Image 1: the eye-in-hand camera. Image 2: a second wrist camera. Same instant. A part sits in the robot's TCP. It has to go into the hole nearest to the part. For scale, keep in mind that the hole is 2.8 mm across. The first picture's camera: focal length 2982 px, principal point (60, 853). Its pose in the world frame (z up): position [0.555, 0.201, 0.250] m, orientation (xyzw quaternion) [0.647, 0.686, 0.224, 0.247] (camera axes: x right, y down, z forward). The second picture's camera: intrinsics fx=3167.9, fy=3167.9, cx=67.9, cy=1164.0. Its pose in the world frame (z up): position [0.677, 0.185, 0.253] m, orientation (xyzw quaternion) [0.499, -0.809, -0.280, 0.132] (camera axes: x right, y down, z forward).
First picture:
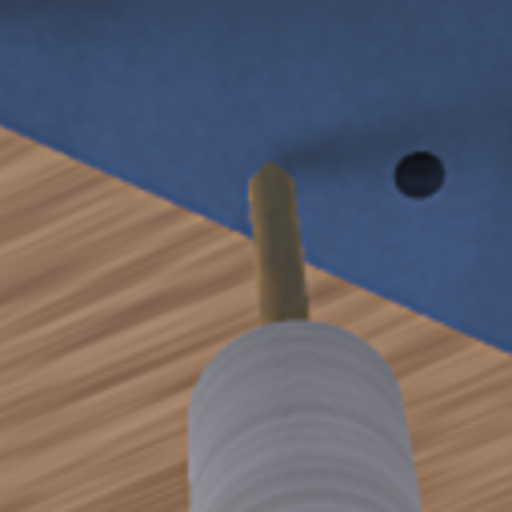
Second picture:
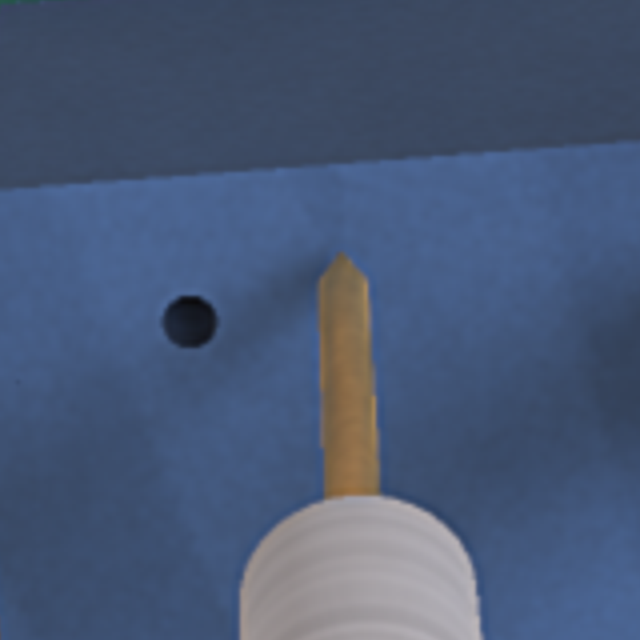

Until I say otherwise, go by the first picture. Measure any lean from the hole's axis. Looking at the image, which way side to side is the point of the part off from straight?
Left

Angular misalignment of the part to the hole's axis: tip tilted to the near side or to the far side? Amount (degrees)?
5° to the far side

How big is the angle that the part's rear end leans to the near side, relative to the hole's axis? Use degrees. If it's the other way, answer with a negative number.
5

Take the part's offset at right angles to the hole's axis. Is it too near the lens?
Yes

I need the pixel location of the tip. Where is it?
(268, 163)

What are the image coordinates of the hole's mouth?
(419, 175)

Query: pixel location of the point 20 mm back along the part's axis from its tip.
(284, 313)

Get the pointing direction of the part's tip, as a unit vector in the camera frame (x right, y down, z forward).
[0.02, -0.55, 0.83]

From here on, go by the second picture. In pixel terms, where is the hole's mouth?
(190, 322)

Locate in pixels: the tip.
(341, 255)

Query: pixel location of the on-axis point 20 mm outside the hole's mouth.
(174, 487)

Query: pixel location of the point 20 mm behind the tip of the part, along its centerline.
(350, 456)

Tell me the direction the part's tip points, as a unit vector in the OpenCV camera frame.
[0.04, -0.66, 0.75]

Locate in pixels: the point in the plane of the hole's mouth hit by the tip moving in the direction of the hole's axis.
(341, 254)

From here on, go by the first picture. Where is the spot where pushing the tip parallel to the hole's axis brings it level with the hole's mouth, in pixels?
(268, 162)

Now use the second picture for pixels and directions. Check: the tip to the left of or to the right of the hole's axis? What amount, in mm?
7.3 mm right

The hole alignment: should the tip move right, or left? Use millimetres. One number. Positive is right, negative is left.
-7.3
